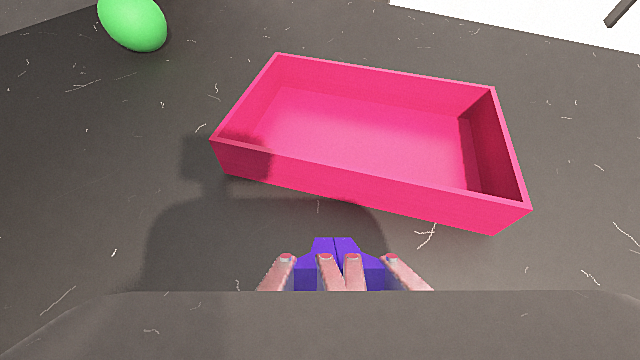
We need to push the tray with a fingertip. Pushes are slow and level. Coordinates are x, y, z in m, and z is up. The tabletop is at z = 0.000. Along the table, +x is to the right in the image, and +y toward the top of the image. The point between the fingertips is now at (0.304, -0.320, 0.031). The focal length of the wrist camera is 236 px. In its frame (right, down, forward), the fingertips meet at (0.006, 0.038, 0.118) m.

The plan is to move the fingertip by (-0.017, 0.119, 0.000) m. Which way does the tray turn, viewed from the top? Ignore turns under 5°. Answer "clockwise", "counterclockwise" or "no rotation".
clockwise
